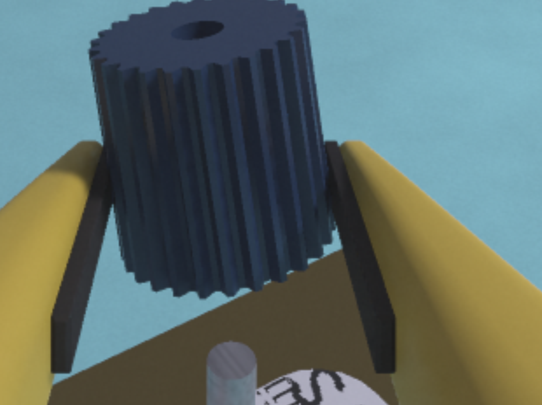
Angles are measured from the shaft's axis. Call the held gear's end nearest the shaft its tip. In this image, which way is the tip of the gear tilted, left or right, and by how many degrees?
Right, 8 degrees
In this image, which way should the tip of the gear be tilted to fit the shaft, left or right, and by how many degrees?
Left, 8 degrees
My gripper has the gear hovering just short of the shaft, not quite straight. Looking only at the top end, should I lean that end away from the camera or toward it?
Toward the camera.
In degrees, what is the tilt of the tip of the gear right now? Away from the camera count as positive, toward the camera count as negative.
-11°
